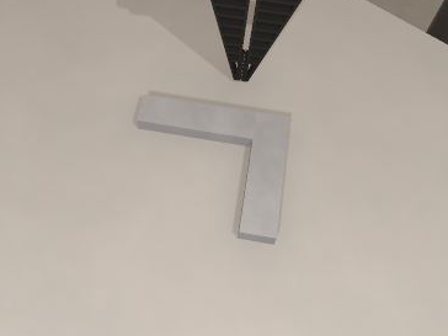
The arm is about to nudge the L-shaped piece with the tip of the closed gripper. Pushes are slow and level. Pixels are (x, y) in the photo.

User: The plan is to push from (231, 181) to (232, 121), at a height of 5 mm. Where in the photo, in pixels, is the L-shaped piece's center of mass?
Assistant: (232, 148)

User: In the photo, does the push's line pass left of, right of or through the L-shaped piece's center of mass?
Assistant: Through it

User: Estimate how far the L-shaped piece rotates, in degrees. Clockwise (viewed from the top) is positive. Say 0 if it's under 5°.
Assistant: 0
